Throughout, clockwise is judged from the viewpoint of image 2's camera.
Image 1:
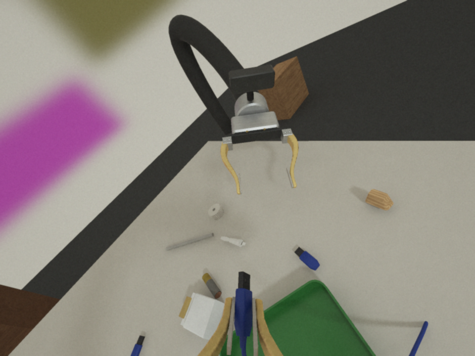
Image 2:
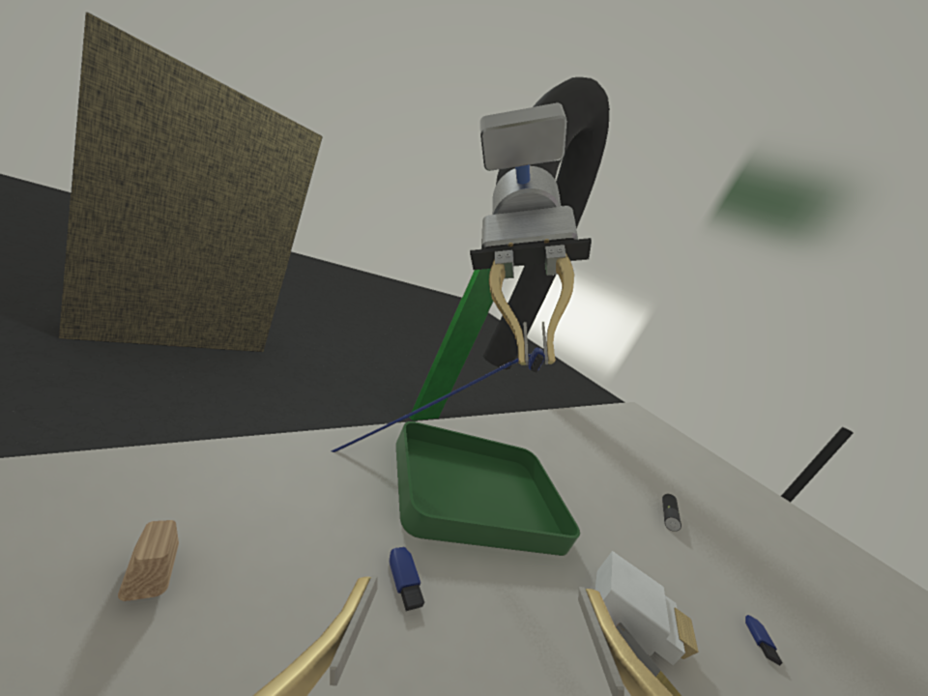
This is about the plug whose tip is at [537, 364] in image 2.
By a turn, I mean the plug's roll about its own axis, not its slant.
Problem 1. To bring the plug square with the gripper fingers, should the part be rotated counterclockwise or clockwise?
counterclockwise
